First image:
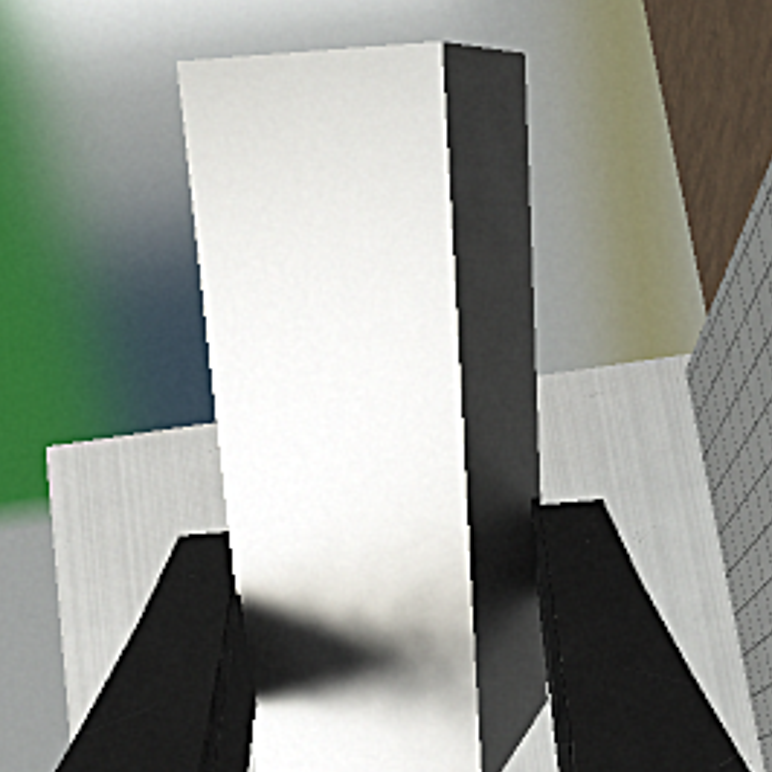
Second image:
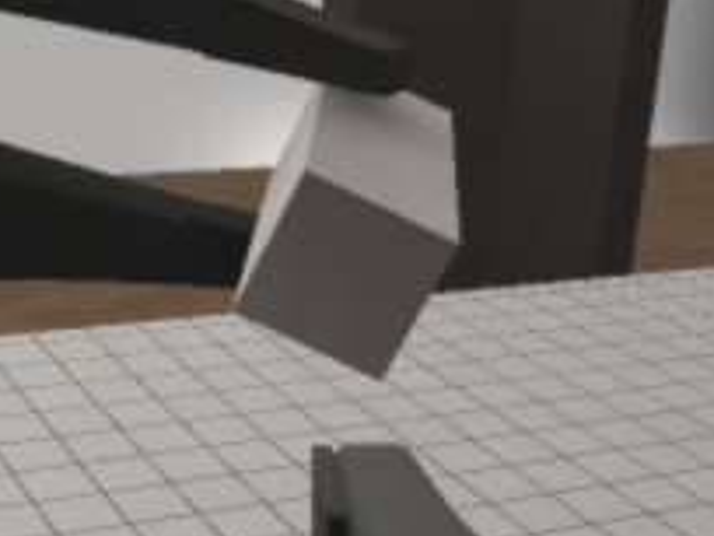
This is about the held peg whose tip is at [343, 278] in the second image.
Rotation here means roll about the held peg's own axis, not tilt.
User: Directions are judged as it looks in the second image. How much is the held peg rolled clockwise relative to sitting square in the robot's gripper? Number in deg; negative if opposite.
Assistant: 19
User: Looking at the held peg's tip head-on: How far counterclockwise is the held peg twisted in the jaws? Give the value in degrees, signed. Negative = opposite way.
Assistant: -19
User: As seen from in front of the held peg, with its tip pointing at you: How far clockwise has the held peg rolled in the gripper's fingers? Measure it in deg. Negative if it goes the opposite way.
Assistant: 19
